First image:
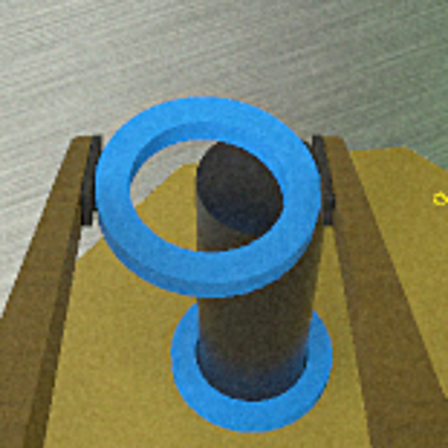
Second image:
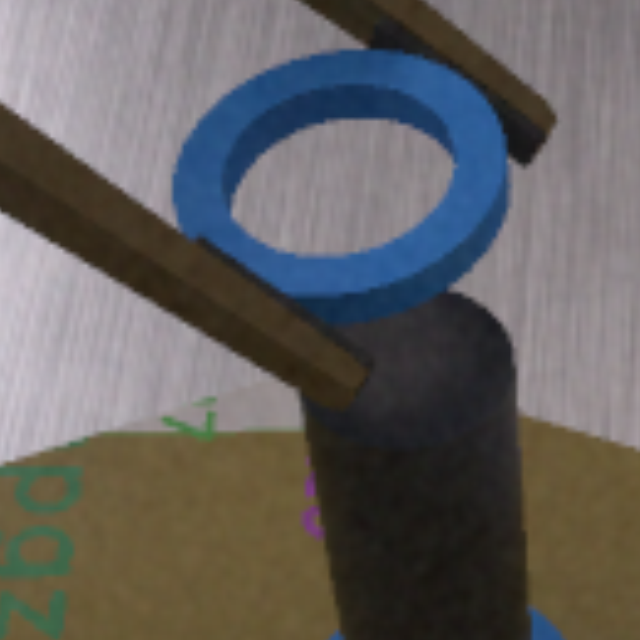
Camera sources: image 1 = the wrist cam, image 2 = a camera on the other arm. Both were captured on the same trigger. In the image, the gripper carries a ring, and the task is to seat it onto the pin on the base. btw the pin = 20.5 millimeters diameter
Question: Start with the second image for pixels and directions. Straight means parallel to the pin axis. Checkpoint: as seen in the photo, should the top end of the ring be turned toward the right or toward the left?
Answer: right

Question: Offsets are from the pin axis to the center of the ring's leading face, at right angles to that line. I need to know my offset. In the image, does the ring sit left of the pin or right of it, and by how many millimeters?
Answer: Left of it, 3.5 mm

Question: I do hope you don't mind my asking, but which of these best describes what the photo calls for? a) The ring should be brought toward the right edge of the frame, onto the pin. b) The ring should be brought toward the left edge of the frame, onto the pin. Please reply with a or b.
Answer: a

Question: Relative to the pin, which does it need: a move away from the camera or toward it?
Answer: toward

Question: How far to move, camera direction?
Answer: 13.0 mm toward the camera.

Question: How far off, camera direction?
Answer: 13.0 mm too far from the camera.
